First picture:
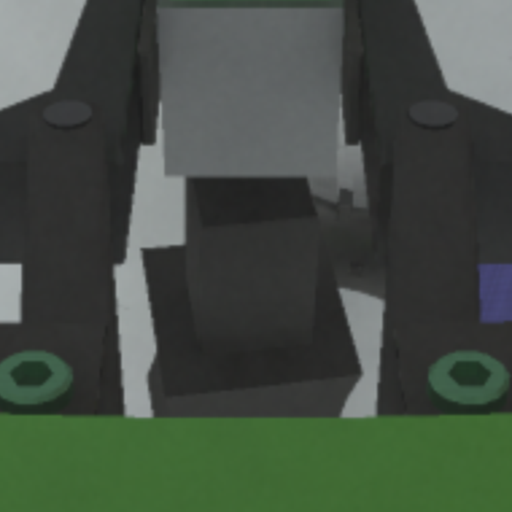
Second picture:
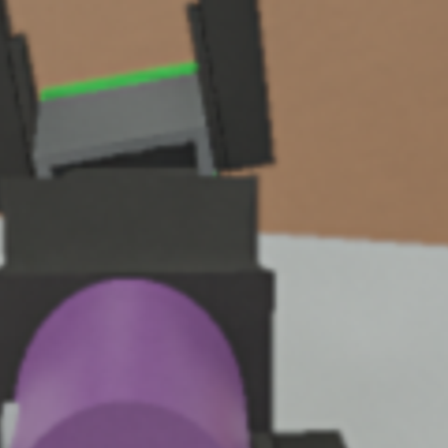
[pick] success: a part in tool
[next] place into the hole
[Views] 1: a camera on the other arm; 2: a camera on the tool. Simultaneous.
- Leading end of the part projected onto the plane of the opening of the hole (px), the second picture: [132, 205]
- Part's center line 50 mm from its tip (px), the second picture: [130, 408]
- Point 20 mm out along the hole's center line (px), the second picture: [137, 281]
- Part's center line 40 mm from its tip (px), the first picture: [245, 386]
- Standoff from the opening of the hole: 8 mm
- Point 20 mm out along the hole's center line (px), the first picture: [250, 236]
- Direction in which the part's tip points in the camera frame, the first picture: [0.02, -0.81, -0.58]
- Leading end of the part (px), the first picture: [250, 183]
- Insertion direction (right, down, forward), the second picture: [-0.01, -0.43, 0.90]
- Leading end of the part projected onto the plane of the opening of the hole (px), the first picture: [250, 132]
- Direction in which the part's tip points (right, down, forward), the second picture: [0.01, -0.43, 0.90]
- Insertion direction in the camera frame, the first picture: [0.00, -0.82, -0.58]
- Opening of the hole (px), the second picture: [135, 222]
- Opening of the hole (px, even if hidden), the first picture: [250, 121]
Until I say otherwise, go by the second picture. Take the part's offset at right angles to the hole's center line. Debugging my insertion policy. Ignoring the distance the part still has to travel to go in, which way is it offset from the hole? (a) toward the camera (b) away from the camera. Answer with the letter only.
a
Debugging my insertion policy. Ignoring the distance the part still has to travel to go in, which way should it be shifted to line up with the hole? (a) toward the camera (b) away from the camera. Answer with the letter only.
b
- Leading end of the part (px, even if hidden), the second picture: [132, 228]
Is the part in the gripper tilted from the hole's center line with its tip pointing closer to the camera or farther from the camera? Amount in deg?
Closer, 0.2 degrees
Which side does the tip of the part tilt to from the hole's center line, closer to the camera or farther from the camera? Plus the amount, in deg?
Closer, 0.2 degrees
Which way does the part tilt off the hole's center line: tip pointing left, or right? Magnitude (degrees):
Right, 1.0 degrees
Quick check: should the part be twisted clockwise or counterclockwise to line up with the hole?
counterclockwise
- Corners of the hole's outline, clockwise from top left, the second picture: [50, 167], [194, 141], [218, 276], [78, 301]
